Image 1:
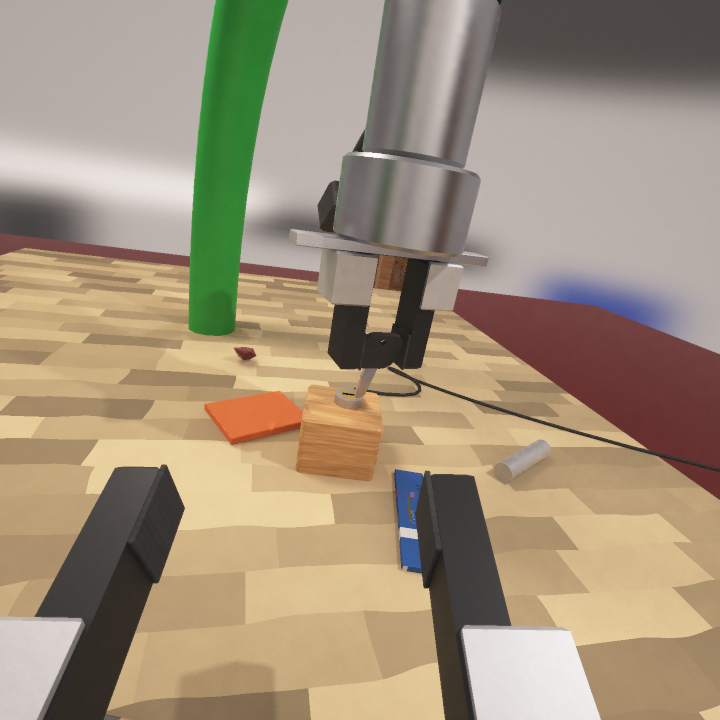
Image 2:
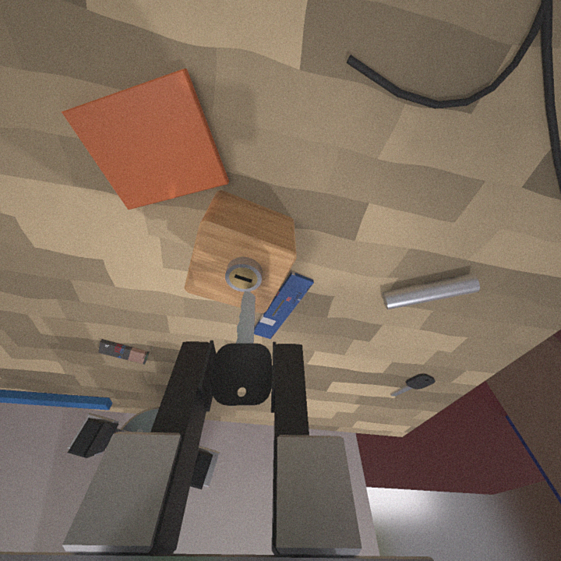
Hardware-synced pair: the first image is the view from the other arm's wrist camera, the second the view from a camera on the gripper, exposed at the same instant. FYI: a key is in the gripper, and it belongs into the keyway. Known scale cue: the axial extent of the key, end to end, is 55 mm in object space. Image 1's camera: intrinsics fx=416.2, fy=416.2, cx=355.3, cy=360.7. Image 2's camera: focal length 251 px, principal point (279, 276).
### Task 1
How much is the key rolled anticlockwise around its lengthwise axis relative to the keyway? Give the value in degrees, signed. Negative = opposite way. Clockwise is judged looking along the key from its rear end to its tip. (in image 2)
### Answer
+21
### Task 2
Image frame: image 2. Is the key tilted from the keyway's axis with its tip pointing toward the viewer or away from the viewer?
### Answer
Toward
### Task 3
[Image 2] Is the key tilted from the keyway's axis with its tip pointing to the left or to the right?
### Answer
Left
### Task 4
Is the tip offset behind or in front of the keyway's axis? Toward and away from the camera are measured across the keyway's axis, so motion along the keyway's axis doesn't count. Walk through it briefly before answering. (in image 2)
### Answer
Image 2: tip at (247, 292), keyway at (243, 278)
Image 1: tip at (356, 397), keyway at (349, 394)
Let g be the gap along the axis, d the offset away from image 2's camera, and s the offset to the right in image 2
s ≈ 3.2 mm
In image 2 it looks 6.8 mm out along the axis: 0.66 g + 0.75 d - 0.01 s = 6.8
In image 1 it looks -0.9 mm out along the axis: 0.89 g - 0.43 d + 0.12 s = -0.9
Solving: g = 2.1 mm, d = 7.3 mm
=> Behind
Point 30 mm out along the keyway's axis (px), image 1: (356, 353)
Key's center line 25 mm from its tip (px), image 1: (369, 370)
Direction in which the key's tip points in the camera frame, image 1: [-0.30, 0.72, 0.63]
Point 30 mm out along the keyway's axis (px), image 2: (235, 323)
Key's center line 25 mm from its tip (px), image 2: (244, 337)
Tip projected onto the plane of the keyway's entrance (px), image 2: (247, 289)
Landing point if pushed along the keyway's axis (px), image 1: (356, 399)
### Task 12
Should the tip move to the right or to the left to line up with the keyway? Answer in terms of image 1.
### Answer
Left
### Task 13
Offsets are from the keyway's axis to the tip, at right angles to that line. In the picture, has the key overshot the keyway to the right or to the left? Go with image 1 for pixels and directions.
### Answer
It has overshot to the right.
